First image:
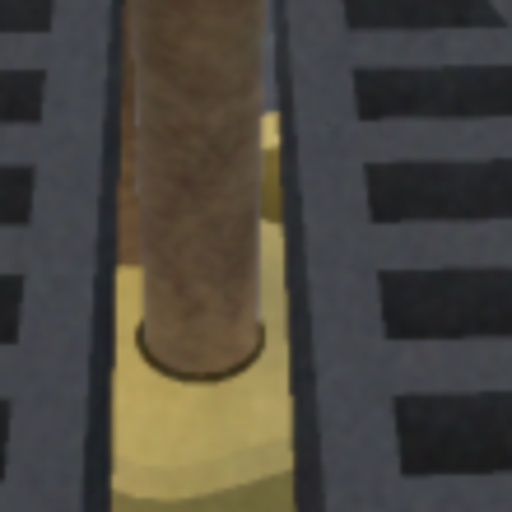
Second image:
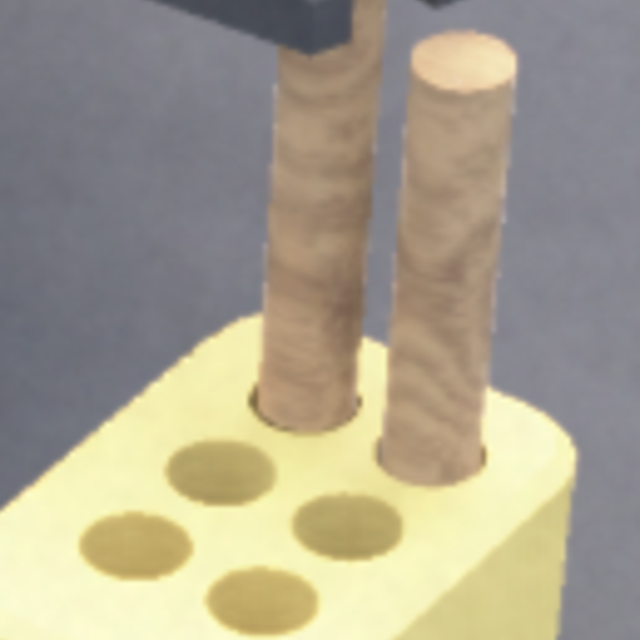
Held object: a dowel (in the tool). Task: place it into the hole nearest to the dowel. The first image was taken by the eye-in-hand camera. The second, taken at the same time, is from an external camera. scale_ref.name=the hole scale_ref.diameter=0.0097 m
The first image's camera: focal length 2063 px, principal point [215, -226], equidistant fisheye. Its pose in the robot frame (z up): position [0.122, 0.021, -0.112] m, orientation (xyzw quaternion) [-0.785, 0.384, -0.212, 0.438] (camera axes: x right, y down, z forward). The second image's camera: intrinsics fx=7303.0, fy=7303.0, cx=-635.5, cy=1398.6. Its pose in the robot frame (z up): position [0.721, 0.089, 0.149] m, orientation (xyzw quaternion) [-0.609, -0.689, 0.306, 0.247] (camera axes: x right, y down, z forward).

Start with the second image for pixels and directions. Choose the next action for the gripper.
It's lined up and straight, so push it straight in.
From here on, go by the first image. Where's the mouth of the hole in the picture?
[200, 336]
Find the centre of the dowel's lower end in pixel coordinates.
[201, 331]
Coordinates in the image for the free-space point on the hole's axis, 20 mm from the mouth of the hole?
[198, 136]
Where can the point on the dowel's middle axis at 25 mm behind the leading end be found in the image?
[198, 74]
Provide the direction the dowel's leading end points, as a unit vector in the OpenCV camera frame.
[0.00, 0.85, 0.53]
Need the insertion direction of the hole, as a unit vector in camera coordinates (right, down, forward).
[0.00, 0.85, 0.53]
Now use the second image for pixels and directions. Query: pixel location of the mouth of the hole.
[304, 401]
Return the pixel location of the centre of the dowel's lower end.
[306, 401]
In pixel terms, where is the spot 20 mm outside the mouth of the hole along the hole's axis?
[318, 206]
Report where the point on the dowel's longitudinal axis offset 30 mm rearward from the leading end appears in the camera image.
[327, 107]
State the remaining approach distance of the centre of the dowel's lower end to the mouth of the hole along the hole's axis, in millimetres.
0.2 mm
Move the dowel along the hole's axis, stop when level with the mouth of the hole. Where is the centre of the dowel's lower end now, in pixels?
[306, 403]
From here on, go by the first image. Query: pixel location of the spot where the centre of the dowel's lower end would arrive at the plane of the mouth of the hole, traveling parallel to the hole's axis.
[201, 332]
